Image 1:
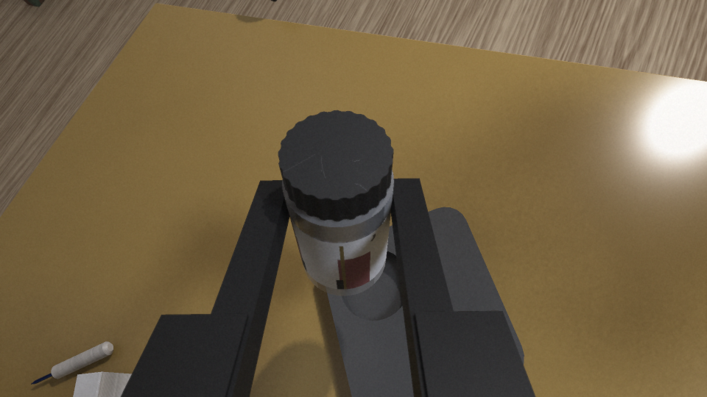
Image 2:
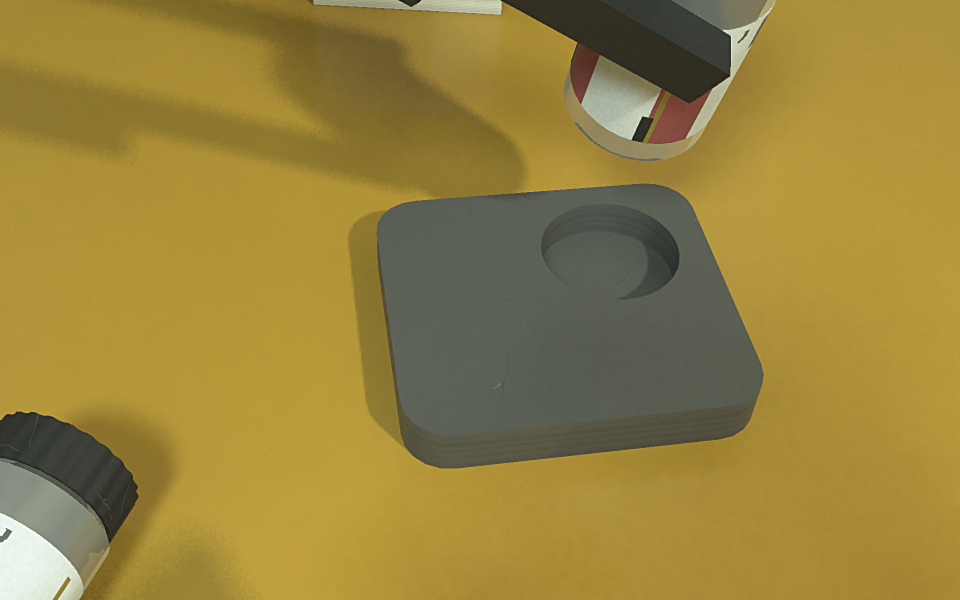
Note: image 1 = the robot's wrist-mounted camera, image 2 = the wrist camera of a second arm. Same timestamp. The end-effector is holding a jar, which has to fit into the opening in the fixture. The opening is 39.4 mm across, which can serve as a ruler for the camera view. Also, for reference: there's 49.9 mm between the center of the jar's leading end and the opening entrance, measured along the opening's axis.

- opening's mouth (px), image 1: (374,283)
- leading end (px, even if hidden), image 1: (344,257)
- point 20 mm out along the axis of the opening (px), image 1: (364,274)
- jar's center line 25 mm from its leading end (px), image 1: (342,230)
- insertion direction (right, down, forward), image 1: [0.30, 0.41, 0.86]
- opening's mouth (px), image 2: (610,249)
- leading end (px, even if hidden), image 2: (634,103)
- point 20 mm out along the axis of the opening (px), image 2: (619,195)
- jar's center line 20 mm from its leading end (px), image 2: (656,52)
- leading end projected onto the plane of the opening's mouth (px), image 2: (610,248)
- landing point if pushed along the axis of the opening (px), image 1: (373,283)

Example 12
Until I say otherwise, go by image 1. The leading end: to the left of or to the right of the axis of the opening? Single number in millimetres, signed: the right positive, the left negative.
-0.6

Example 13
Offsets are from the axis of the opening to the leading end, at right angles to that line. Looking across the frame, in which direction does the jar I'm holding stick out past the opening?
To the left.

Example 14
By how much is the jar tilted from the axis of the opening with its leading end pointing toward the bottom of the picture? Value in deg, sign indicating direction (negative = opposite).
8.3

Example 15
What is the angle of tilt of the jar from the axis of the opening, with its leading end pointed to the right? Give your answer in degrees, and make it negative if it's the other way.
-16.1

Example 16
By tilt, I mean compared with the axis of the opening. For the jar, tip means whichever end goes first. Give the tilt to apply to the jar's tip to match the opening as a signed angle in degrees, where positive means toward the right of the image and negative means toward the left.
+16.1°
